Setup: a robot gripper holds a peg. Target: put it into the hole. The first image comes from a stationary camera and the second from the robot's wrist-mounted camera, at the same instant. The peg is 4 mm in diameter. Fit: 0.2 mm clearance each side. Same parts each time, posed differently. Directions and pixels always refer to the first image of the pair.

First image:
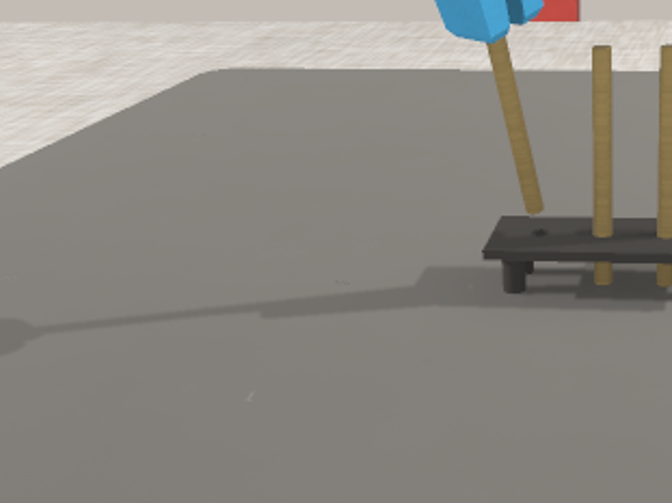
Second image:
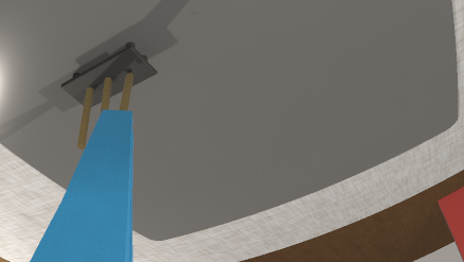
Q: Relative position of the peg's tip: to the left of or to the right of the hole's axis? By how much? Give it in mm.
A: 1.0 mm left
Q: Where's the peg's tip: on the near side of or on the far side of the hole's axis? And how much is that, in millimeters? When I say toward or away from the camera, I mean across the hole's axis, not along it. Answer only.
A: 0.9 mm to the far side
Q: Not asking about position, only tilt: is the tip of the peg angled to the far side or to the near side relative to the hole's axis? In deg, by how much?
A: 12° to the far side
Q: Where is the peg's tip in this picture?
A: (535, 209)

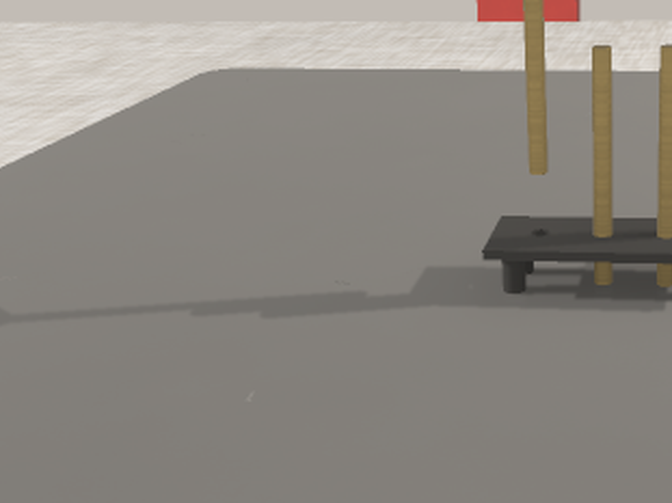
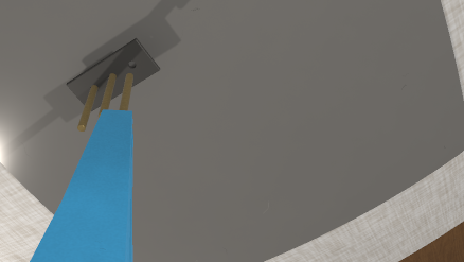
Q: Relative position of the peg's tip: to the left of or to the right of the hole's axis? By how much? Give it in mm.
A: 0.0 mm
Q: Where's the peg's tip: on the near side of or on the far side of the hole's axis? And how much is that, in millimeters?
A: 0.0 mm
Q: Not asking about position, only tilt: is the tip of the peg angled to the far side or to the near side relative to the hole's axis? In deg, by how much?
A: 0°
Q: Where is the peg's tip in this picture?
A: (538, 172)

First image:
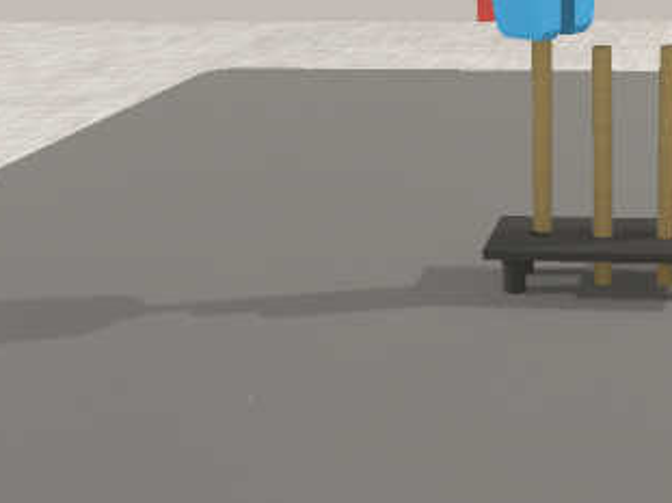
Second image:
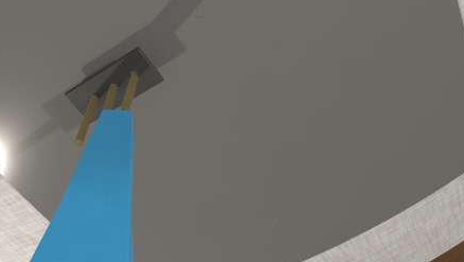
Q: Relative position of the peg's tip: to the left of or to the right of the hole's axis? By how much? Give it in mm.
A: 0.5 mm right
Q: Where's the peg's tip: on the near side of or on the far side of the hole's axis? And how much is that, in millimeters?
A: 1.1 mm to the far side
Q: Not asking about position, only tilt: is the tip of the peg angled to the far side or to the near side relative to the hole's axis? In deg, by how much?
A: 2° to the far side
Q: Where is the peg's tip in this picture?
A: (542, 230)

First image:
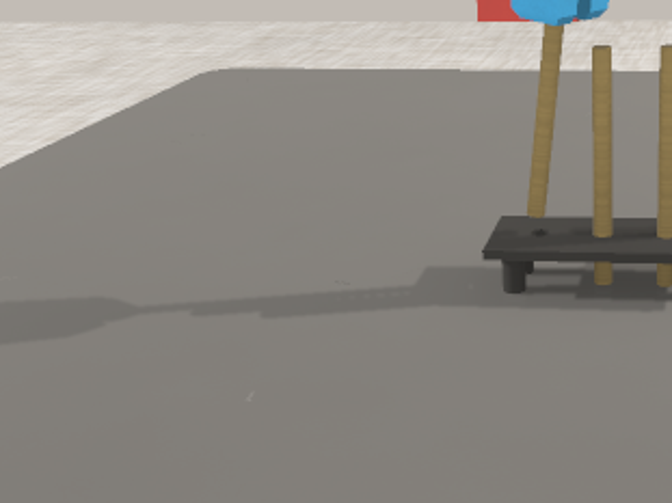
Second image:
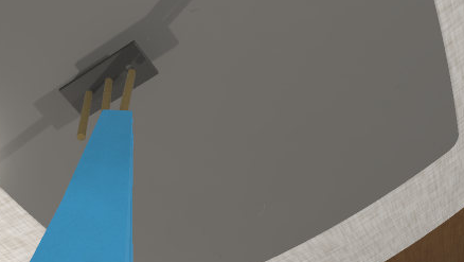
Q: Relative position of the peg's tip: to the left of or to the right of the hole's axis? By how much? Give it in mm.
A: 0.9 mm left
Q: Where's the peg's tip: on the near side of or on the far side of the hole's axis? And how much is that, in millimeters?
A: 1.0 mm to the far side
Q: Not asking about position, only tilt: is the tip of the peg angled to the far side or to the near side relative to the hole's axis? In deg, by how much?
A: 1° to the far side
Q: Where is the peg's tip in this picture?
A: (535, 214)
